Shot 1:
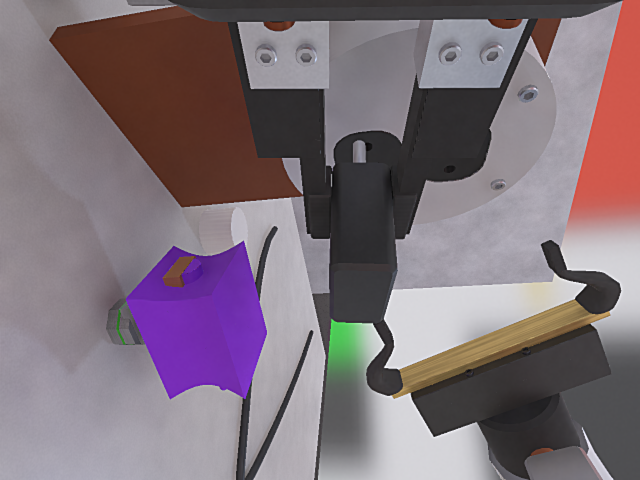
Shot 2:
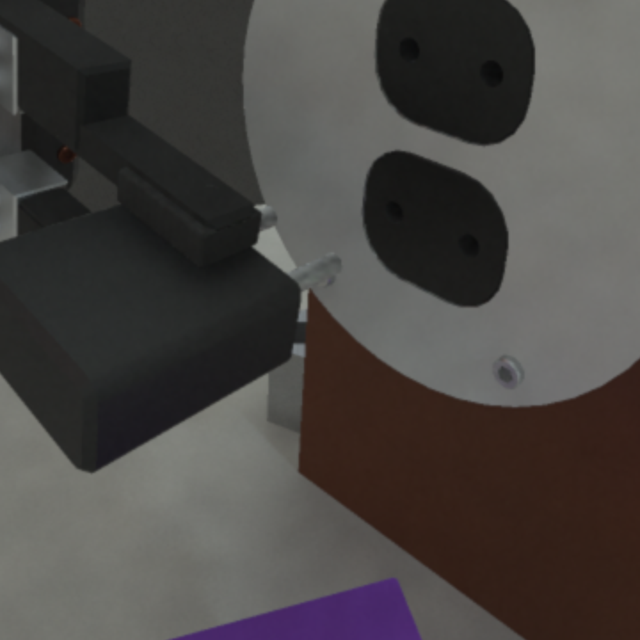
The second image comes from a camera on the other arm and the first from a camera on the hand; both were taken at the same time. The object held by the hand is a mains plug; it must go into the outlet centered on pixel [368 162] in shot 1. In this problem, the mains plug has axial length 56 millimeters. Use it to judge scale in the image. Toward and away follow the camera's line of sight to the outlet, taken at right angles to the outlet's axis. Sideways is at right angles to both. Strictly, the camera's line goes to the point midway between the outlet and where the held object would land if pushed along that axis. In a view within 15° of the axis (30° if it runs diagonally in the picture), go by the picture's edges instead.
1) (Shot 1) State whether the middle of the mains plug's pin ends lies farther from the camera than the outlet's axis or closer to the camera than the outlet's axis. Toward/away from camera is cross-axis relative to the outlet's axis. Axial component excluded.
closer

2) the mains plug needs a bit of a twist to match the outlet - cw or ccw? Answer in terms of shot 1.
ccw

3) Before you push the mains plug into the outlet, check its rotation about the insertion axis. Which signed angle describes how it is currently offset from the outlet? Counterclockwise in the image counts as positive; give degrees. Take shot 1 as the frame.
-8°

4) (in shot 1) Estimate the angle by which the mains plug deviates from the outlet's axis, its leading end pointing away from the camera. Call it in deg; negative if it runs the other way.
+2

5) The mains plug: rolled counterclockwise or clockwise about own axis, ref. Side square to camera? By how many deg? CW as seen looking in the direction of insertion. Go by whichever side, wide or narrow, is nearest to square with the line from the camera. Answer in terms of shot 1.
clockwise, 4 deg
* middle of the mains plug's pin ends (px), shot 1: (357, 163)
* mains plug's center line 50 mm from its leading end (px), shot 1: (359, 282)
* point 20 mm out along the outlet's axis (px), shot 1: (370, 199)
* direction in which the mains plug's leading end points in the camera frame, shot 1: [0.04, -0.83, 0.55]
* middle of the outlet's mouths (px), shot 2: (430, 228)
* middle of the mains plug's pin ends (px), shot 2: (303, 238)
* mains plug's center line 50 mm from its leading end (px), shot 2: (58, 343)
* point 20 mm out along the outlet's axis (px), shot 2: (364, 263)
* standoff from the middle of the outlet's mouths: 17.0 mm
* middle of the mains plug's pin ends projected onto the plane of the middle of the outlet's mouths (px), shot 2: (359, 212)
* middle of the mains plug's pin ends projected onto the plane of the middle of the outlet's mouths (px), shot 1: (356, 131)
